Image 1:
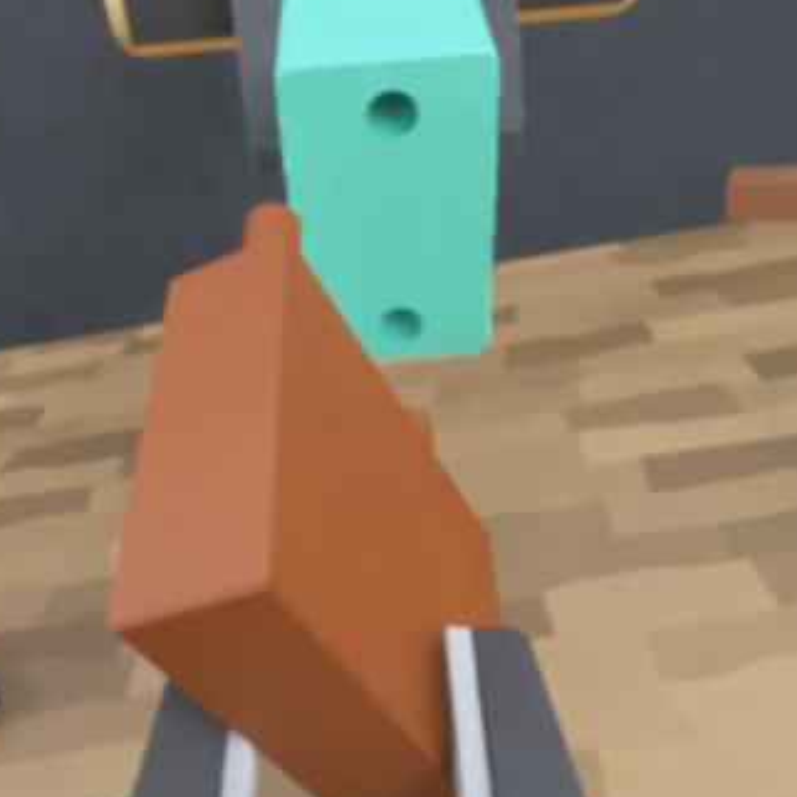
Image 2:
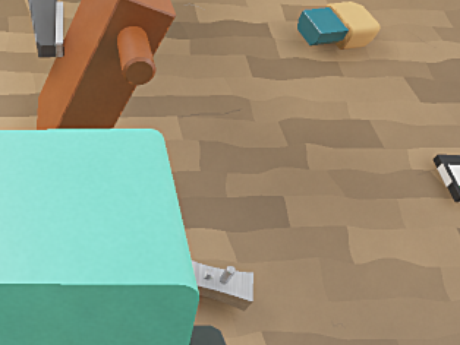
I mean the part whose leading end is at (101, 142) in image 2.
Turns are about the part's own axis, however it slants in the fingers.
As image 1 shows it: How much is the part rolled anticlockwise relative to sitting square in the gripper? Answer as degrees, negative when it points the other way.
25
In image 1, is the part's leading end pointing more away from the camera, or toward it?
Away
